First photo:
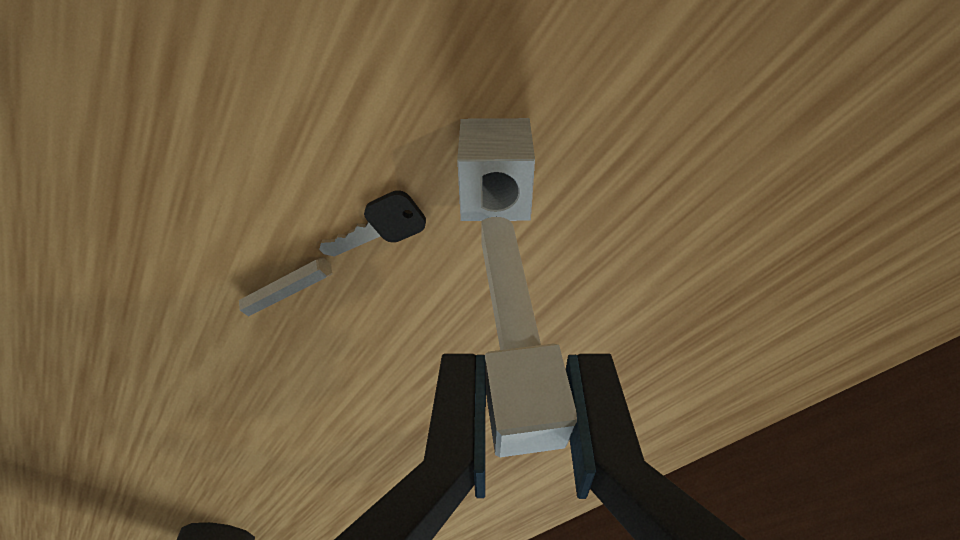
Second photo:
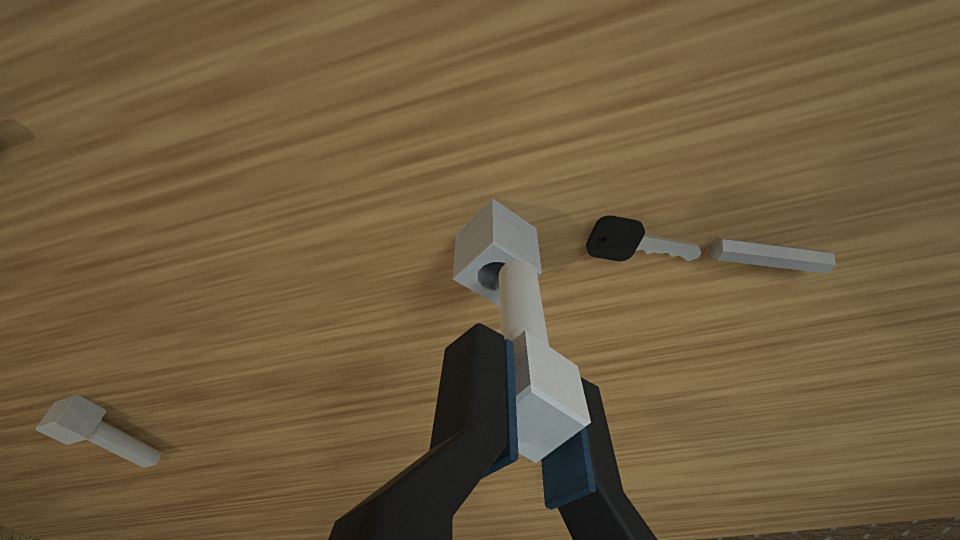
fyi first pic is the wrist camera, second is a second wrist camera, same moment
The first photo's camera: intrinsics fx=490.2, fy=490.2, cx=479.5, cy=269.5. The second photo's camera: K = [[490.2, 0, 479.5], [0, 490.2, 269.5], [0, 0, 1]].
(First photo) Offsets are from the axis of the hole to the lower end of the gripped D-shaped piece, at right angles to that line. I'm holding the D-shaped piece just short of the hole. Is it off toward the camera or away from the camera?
It's off away from the camera.

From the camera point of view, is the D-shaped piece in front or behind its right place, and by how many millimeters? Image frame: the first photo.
Behind, 9.7 mm

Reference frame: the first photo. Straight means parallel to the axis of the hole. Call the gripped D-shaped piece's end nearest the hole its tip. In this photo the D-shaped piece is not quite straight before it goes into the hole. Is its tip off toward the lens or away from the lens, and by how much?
Toward the lens, 10°

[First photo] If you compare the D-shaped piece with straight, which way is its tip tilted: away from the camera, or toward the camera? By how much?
Toward the camera, 10 degrees

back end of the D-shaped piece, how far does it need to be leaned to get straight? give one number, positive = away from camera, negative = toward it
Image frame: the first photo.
-10°

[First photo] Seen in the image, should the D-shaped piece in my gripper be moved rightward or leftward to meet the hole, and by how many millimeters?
Rightward, 1.1 mm

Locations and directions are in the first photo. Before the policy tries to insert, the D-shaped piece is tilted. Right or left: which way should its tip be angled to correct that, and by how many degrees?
Right, 8 degrees

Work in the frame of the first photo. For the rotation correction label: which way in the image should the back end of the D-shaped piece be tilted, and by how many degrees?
Left, 8°
